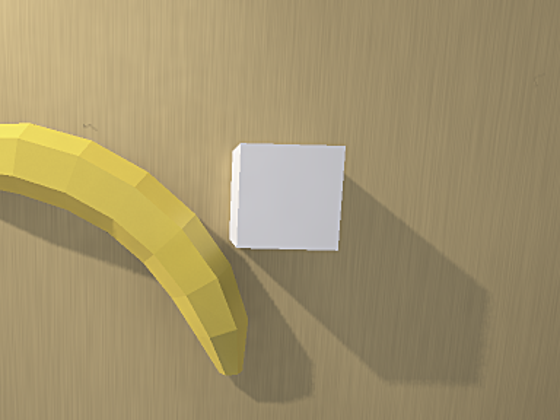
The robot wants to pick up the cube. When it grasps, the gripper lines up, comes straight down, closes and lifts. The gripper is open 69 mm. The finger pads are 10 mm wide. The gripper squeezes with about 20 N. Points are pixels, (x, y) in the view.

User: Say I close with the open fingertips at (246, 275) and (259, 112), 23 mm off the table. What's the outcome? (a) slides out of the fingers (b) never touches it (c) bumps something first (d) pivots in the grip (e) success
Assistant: e
